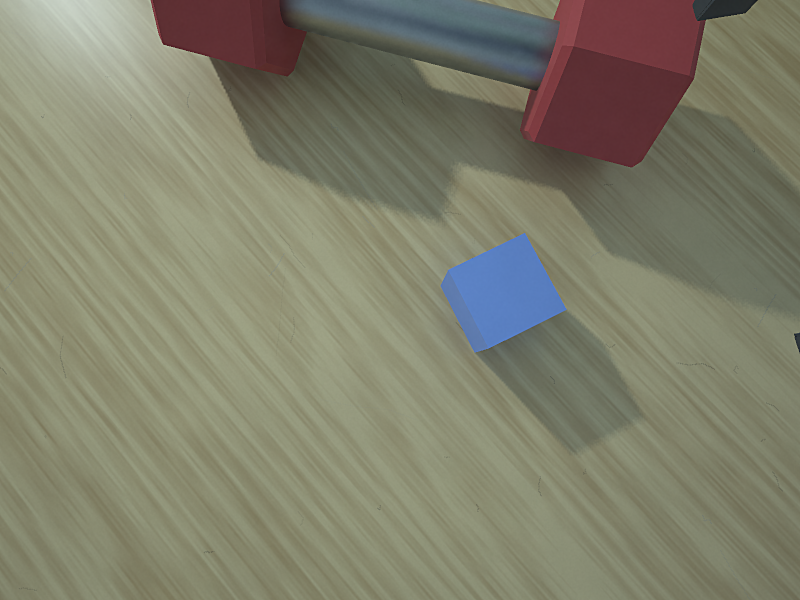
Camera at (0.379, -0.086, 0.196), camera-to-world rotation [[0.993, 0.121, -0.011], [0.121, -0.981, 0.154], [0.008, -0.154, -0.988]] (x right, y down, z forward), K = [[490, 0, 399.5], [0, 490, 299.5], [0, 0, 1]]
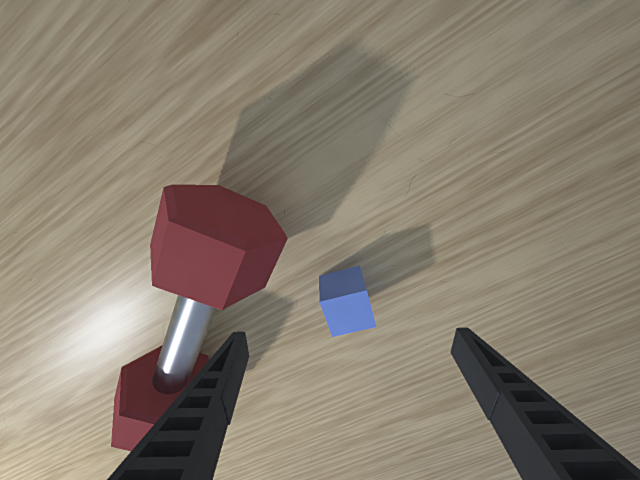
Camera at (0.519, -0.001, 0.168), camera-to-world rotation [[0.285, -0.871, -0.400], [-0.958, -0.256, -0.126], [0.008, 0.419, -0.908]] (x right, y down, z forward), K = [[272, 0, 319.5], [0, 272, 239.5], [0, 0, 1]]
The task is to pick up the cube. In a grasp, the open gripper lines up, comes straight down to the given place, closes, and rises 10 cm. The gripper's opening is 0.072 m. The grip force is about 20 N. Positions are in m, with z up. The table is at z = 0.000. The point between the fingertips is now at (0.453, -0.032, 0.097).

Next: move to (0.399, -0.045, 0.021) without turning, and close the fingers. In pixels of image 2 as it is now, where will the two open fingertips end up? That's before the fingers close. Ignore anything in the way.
(278, 319) and (383, 318)

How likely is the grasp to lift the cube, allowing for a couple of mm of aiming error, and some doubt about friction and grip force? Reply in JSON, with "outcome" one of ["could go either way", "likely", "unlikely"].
{"outcome": "likely"}
